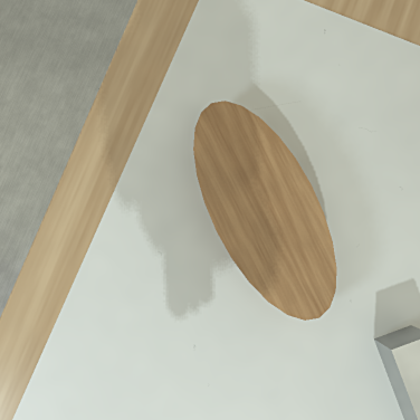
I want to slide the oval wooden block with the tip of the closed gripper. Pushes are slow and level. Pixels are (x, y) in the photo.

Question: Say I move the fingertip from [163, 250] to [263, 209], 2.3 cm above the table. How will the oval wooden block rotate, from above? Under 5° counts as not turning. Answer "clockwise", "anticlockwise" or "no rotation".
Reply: no rotation
